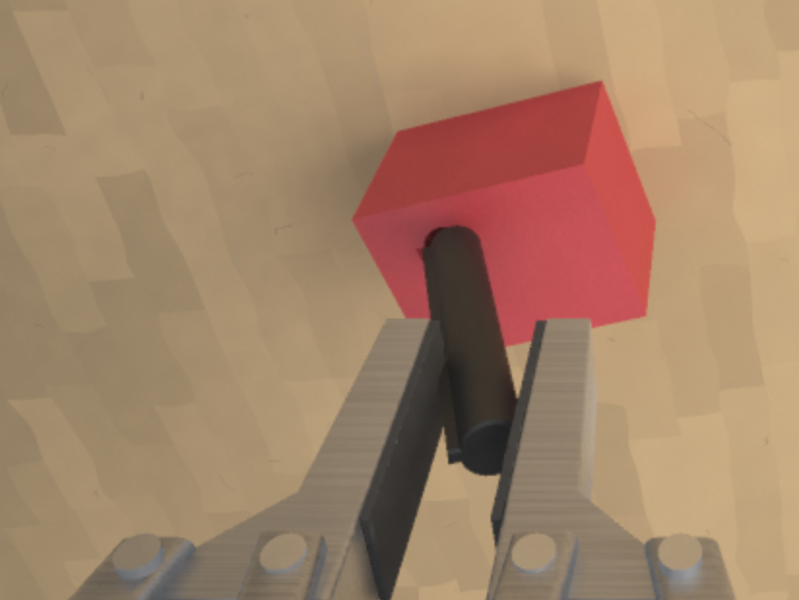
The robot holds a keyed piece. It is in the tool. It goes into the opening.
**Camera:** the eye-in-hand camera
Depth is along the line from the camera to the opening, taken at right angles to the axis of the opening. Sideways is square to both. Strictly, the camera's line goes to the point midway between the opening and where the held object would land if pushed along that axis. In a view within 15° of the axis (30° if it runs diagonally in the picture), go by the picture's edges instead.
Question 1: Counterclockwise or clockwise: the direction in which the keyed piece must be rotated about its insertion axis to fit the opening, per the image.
counterclockwise
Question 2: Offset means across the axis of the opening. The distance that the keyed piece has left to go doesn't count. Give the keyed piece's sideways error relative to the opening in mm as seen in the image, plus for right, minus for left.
+1.0 mm
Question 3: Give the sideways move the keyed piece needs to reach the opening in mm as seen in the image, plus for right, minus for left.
-1.0 mm
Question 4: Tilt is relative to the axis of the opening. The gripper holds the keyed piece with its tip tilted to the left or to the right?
The tip is tilted to the left.
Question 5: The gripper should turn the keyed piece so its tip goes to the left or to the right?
So the tip goes to the right.
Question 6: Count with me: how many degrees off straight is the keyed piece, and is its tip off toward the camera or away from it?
15 degrees, away from the camera.
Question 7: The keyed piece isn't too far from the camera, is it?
No, it isn't.
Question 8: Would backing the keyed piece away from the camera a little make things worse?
No
